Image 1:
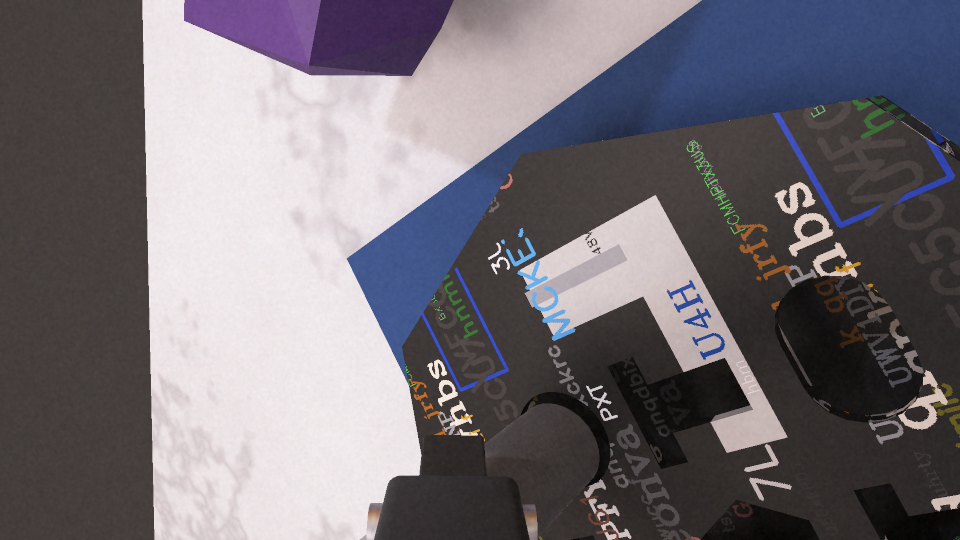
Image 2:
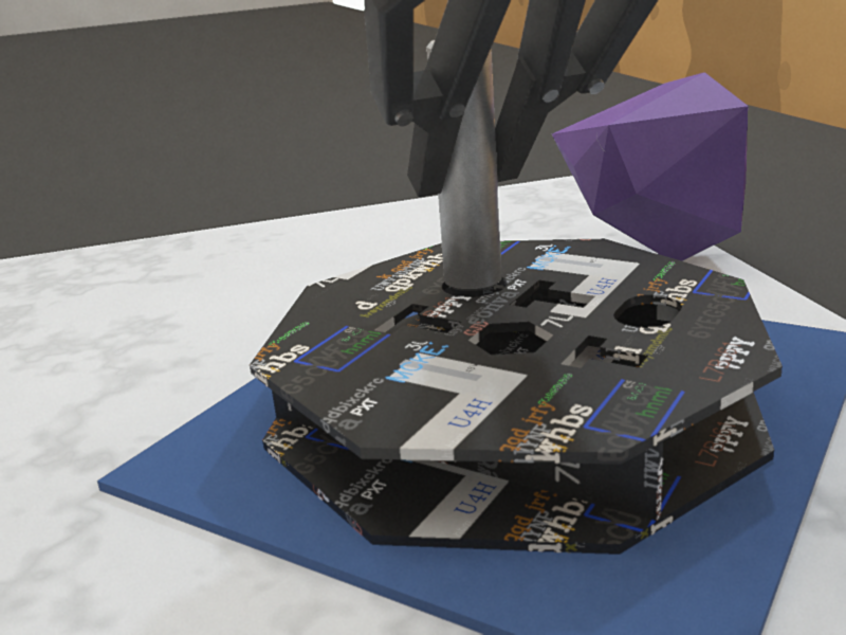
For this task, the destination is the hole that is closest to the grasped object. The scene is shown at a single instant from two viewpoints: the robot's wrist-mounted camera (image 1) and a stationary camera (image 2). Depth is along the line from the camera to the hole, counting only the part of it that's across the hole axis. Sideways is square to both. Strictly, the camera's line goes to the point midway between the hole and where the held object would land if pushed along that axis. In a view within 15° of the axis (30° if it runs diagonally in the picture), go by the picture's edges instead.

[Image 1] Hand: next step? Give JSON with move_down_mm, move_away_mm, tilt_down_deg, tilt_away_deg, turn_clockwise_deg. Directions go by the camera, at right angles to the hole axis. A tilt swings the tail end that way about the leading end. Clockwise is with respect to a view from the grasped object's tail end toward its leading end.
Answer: {"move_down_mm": -0.2, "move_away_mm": -0.2, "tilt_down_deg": 0, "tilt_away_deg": 0, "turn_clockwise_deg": 0}
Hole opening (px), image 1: (562, 440)
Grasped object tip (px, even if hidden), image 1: (560, 443)
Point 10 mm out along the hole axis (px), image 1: (539, 461)
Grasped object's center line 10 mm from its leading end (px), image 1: (536, 465)
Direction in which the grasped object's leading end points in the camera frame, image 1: [0.58, -0.21, 0.78]
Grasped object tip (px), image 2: (473, 281)
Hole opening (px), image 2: (474, 284)
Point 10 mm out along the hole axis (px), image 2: (472, 255)
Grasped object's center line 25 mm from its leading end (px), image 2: (468, 207)
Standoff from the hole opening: 1.1 mm
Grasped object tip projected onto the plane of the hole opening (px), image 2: (473, 284)
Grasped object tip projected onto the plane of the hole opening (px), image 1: (562, 441)
